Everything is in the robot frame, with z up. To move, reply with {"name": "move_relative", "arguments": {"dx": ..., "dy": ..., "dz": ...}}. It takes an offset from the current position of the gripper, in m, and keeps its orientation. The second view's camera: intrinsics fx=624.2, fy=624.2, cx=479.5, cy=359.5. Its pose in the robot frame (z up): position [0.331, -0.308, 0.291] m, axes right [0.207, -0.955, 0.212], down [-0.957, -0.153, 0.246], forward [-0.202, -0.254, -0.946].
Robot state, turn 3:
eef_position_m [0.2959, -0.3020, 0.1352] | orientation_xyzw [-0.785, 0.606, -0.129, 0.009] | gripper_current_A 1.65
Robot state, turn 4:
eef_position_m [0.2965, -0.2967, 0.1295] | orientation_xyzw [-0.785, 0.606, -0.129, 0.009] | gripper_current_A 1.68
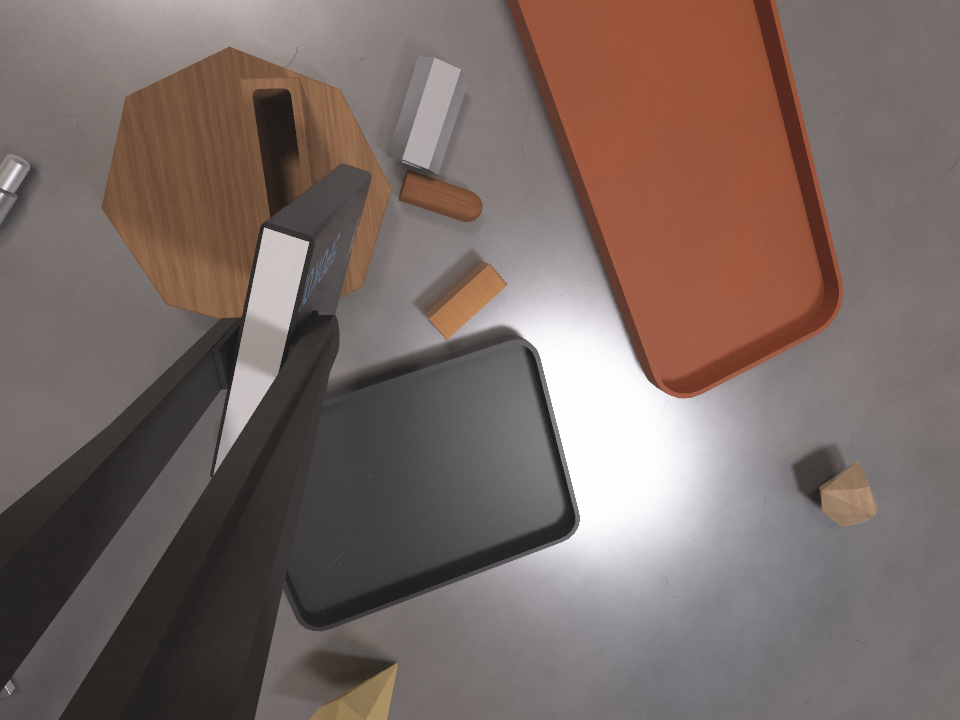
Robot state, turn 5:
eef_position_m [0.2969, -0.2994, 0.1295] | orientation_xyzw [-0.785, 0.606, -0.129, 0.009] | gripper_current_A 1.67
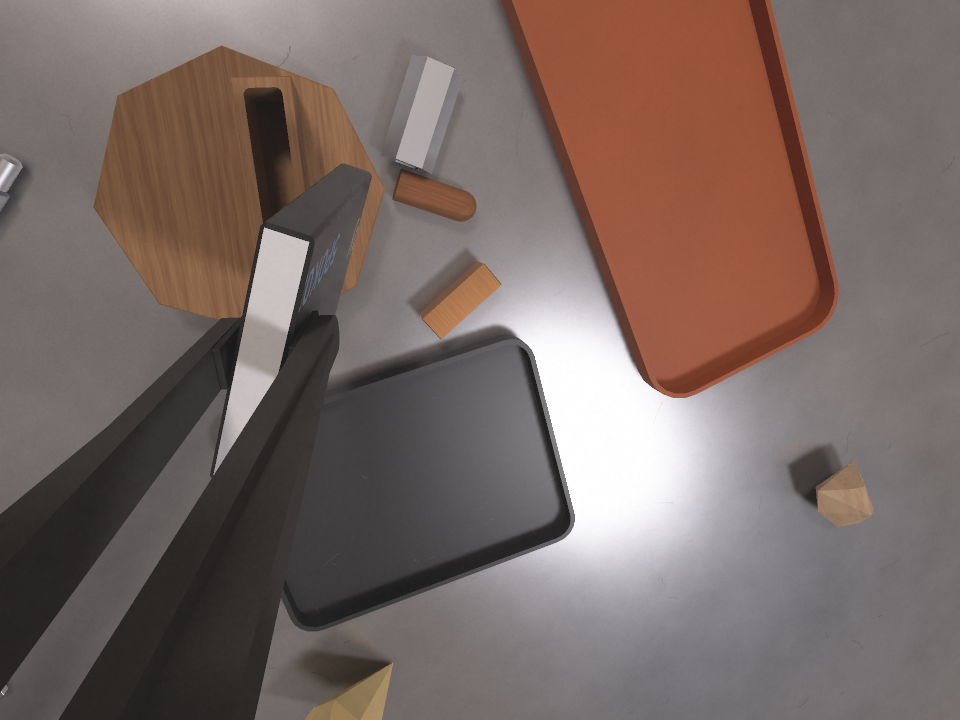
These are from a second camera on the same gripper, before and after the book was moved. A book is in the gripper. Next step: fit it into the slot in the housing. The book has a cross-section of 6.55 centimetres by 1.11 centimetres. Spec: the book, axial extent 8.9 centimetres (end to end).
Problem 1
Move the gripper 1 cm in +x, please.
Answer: {"name": "move_relative", "arguments": {"dx": 0.0100, "dy": 0.0000, "dz": 0.0000}}

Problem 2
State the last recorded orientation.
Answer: [-0.785, 0.606, -0.129, 0.009]
